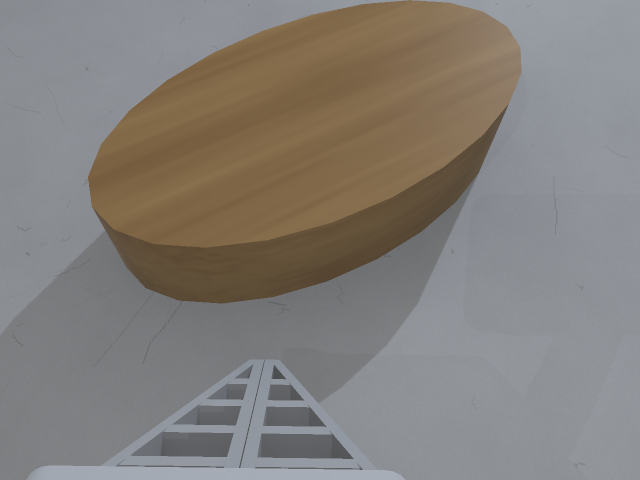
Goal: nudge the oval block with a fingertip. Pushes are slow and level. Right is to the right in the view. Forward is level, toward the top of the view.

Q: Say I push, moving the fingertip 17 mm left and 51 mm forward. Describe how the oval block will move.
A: It slides, and turns clockwise by about 20° (seen from above).

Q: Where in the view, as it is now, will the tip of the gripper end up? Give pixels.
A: (212, 192)

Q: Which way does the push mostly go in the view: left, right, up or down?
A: up

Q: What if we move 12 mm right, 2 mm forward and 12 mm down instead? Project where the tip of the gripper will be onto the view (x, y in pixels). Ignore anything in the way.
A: (314, 379)

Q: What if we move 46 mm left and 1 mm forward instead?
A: (71, 368)

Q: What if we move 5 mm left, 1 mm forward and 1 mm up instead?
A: (245, 368)

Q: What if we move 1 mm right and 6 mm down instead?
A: (271, 378)
